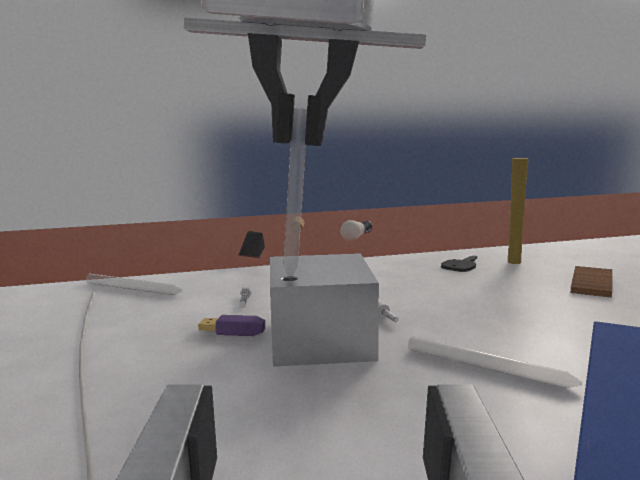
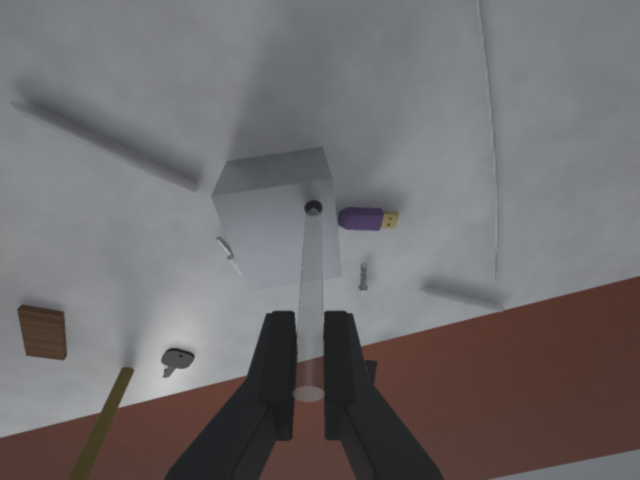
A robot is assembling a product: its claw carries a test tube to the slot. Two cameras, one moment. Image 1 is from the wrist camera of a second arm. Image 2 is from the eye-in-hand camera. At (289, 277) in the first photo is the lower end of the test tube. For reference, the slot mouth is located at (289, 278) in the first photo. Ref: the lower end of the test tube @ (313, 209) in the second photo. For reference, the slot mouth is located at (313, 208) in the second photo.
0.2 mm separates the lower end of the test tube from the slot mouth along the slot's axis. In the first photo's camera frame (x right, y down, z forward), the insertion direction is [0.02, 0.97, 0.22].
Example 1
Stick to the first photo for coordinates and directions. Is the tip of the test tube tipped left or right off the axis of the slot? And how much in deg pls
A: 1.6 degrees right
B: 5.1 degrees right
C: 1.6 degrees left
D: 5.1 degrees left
D
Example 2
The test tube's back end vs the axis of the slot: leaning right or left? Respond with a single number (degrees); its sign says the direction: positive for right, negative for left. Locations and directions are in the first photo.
5.1
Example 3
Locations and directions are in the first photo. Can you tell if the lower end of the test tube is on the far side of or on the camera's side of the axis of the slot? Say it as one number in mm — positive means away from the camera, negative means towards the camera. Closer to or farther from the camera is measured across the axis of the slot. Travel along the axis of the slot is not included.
0.7
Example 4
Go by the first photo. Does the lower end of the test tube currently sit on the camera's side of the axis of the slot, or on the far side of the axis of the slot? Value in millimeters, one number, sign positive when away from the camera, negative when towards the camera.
0.7
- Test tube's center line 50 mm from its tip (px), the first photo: (295, 191)
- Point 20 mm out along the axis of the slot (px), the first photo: (288, 244)
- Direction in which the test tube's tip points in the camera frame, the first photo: [-0.07, 0.97, 0.23]
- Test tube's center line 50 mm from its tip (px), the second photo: (311, 275)
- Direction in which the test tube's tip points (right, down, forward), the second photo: [0.00, -0.59, 0.81]
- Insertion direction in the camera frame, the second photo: [-0.09, -0.59, 0.80]
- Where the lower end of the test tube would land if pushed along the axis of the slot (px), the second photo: (313, 209)
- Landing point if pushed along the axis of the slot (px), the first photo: (289, 278)
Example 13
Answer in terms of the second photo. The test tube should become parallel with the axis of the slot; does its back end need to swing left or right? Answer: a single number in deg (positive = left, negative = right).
-5.1
